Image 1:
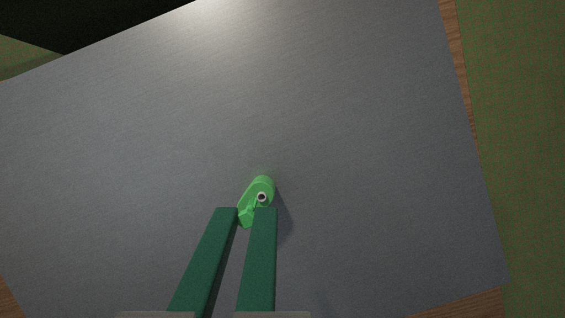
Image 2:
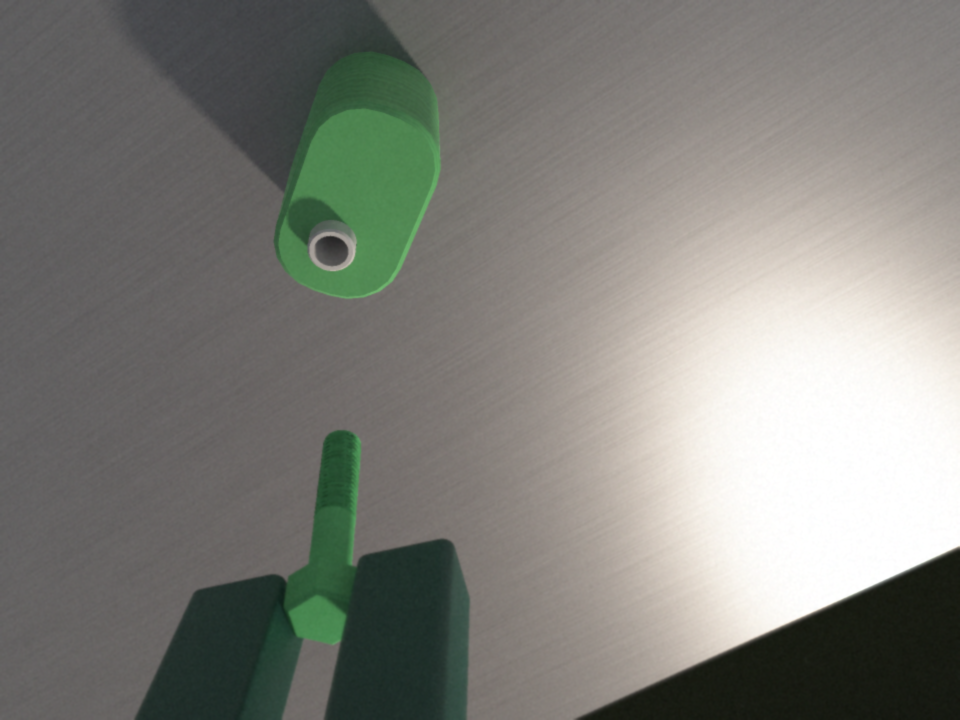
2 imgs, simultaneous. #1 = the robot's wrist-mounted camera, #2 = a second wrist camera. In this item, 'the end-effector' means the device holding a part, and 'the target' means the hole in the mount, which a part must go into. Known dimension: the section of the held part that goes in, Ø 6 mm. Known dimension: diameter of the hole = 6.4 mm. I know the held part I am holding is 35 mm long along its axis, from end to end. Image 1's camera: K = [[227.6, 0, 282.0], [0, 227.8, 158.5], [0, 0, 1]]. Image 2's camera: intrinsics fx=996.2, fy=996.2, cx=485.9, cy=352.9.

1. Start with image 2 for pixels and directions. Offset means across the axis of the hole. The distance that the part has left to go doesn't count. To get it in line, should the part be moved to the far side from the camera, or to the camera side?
To the camera side, 9.6 mm.

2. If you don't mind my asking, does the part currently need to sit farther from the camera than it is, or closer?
closer

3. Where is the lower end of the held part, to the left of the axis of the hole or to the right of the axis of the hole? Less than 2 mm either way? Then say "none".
Right

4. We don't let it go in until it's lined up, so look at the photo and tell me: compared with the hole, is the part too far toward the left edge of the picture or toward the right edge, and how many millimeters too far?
Toward the right edge, 5.9 mm

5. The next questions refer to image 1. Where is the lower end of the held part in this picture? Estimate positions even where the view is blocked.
[253, 200]

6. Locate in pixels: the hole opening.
[261, 197]

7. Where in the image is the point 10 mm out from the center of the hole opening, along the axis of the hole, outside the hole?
[260, 200]

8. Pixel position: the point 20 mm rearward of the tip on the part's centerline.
[249, 211]

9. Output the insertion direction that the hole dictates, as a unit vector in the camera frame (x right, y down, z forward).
[0.00, -0.14, 0.99]

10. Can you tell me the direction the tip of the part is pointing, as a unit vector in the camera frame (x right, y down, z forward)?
[0.00, -0.14, 0.99]

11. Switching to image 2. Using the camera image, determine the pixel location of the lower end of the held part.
[342, 443]

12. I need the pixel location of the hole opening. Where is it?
[331, 251]

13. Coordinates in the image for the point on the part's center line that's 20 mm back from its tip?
[333, 535]

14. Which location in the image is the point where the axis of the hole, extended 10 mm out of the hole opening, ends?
[327, 278]

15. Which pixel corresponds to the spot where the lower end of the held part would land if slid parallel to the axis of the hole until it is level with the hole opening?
[357, 299]

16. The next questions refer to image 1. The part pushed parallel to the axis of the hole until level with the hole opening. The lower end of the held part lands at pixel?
[259, 185]

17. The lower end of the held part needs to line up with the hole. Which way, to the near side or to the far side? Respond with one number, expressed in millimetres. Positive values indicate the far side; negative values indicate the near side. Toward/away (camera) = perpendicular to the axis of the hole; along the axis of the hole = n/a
10.1

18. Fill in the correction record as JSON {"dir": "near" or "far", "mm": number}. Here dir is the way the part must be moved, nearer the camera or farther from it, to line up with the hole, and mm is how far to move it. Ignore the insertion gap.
{"dir": "far", "mm": 10.1}
